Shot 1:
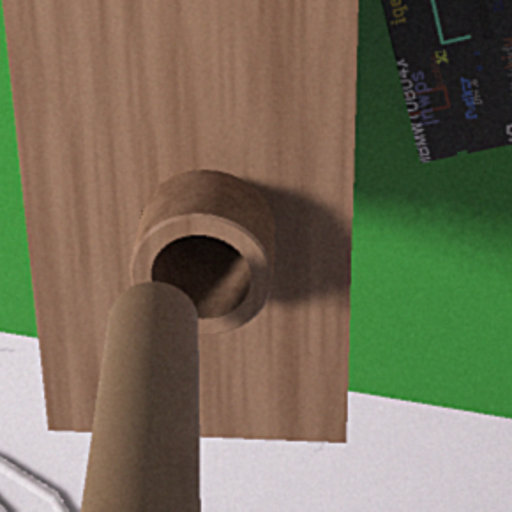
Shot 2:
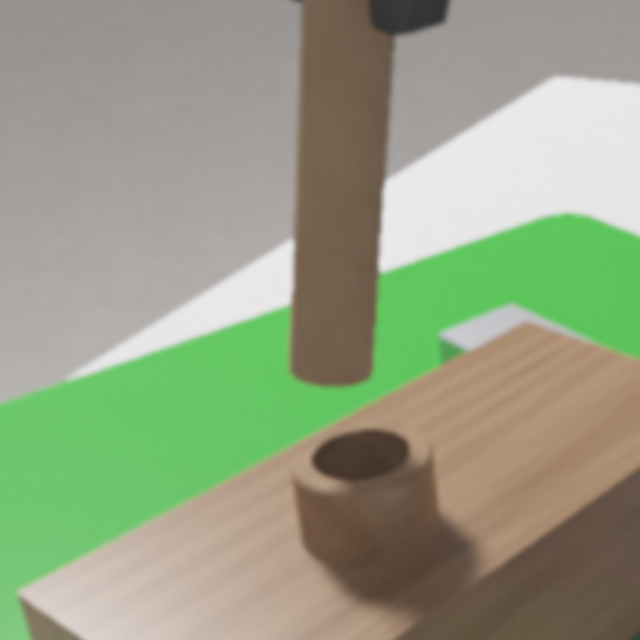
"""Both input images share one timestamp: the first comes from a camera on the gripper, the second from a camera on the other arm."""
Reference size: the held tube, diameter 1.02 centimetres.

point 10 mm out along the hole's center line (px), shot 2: (351, 382)
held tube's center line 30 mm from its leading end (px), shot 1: (142, 494)
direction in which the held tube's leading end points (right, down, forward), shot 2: [-0.13, 0.90, 0.42]
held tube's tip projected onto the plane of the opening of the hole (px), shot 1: (163, 271)
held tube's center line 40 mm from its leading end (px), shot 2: (347, 39)
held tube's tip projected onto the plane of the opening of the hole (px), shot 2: (341, 440)
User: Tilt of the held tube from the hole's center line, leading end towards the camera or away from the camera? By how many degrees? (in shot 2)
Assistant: towards, 1.0°
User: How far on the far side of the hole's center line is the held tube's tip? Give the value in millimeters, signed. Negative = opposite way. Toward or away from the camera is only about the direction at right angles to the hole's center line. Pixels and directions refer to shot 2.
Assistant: 4
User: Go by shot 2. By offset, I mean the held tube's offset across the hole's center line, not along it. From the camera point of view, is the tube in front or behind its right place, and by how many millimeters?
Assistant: Behind, 4 mm
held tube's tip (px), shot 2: (330, 369)
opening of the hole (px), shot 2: (361, 454)
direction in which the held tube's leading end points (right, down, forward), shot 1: [0.01, -0.25, 0.97]
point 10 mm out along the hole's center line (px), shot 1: (193, 329)
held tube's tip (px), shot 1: (153, 322)
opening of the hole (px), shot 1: (200, 277)
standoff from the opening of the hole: 10 mm
